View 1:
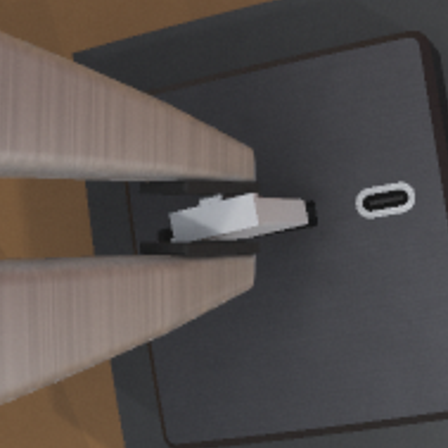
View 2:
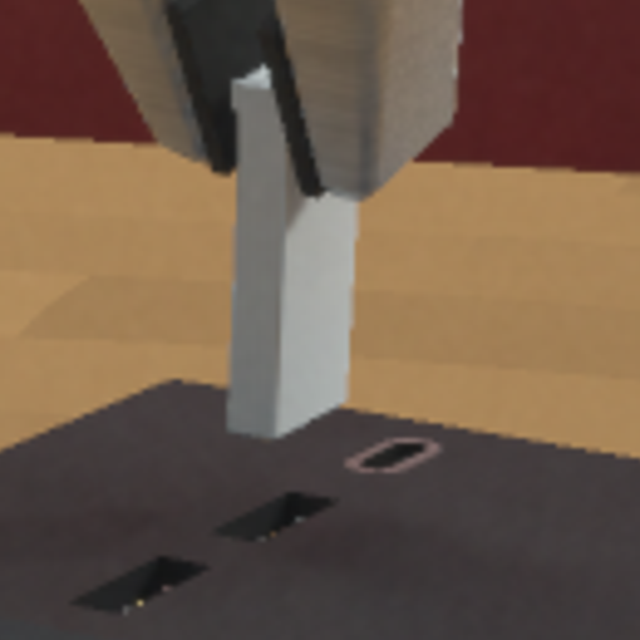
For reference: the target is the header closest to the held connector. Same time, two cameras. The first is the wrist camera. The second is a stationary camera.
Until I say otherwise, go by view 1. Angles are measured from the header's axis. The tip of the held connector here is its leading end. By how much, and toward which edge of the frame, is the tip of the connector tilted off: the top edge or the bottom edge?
2.2° toward the top edge

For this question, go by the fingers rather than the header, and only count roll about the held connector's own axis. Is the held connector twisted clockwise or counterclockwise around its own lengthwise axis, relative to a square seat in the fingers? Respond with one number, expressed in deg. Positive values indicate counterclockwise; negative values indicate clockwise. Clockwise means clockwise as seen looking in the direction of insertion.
12.4

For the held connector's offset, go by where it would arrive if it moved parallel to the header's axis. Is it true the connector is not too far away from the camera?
Yes

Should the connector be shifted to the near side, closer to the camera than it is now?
No

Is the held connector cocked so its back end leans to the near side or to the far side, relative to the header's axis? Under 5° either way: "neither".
neither

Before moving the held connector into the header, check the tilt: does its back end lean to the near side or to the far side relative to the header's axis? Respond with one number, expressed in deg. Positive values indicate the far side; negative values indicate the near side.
-0.5
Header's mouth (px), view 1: (283, 219)
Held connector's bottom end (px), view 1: (273, 219)
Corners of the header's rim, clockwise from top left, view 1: (249, 212), (314, 200), (318, 225), (252, 237)
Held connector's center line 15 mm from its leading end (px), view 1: (243, 219)
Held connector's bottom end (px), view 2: (287, 417)
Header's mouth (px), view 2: (275, 516)
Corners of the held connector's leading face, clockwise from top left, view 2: (224, 432), (299, 393), (348, 403), (274, 442)
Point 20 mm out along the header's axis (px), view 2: (278, 275)
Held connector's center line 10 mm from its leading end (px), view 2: (293, 296)
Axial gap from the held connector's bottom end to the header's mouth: 8.2 mm
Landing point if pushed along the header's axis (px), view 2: (286, 514)
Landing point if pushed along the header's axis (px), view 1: (288, 220)

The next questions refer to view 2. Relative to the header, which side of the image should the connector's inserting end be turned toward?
Right

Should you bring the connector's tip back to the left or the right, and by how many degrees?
The right, 1.9°
